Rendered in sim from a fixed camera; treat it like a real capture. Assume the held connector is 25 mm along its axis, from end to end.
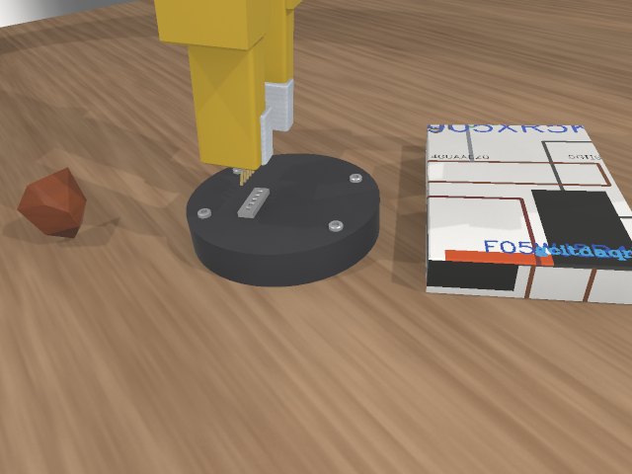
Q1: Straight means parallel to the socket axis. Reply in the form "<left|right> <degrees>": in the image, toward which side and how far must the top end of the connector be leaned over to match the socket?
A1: left 12
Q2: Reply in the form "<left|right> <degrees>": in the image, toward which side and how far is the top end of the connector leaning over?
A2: right 12
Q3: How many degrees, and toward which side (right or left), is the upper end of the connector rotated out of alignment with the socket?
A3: 12° to the right
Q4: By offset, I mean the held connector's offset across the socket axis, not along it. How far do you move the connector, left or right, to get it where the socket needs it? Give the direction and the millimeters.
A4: 1.3 mm right
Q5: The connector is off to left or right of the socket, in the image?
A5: Left
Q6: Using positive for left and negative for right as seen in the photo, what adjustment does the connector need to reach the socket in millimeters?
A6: -1.3 mm
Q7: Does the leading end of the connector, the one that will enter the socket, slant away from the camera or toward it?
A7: toward
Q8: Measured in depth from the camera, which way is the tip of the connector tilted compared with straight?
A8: Toward the camera
